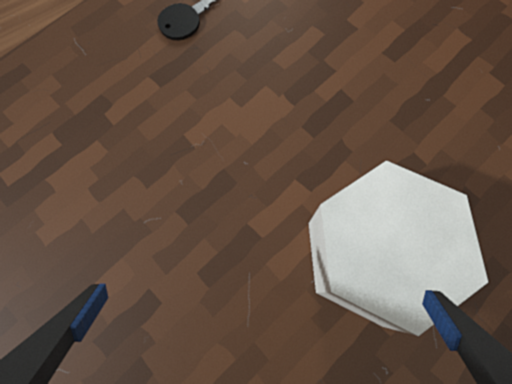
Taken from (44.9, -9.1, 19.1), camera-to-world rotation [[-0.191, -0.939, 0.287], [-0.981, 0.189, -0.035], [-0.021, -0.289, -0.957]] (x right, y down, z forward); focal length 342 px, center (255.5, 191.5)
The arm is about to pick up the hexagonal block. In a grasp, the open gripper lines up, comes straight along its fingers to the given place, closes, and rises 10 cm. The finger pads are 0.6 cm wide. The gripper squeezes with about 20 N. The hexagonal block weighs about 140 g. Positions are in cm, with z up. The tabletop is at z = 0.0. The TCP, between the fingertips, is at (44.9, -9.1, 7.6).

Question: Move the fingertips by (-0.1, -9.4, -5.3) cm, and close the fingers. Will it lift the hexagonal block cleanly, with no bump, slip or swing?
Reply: No.

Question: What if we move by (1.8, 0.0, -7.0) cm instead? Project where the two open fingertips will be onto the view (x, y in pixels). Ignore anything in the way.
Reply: (163, 258) and (353, 261)

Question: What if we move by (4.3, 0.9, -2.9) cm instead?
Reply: (110, 196) and (340, 199)
